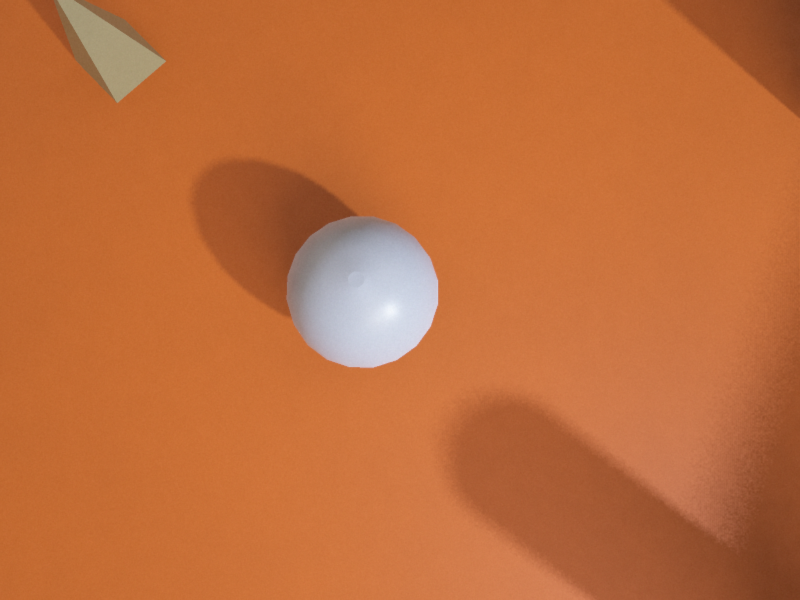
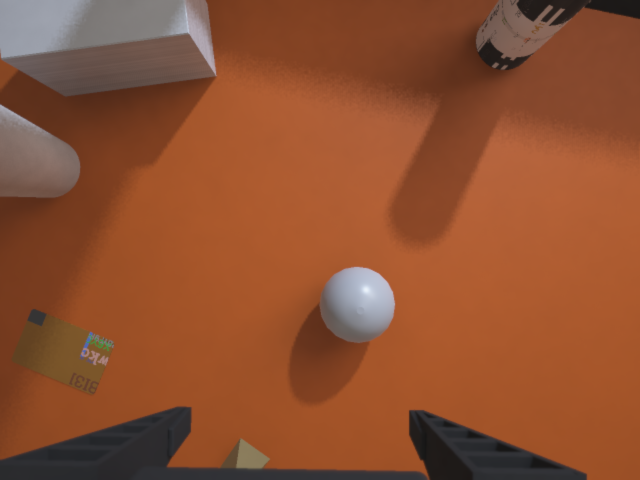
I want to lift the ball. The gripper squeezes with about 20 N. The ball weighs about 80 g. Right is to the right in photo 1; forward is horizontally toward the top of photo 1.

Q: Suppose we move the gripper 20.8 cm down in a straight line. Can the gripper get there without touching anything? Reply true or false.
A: false
